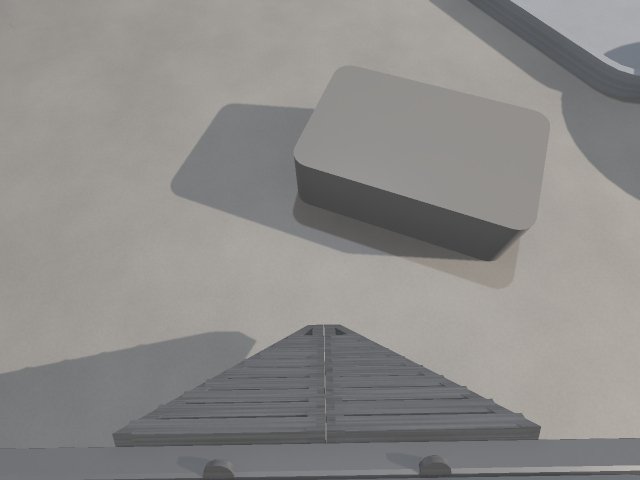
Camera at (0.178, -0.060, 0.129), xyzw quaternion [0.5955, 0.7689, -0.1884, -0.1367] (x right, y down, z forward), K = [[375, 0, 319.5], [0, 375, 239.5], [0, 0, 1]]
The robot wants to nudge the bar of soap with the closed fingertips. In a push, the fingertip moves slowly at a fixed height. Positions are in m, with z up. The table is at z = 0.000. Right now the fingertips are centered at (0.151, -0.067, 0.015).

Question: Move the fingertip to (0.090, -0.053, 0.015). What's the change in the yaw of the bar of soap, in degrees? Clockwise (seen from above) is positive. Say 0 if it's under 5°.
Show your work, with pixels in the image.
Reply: The push goes from (323, 330) to (403, 181).
In the image, it goes mostly up.
The center of mass is at (416, 158).
The push's line passes through the center of mass.
Pushing up, through the center of mass, slides it with almost no turn.
Answer: 0
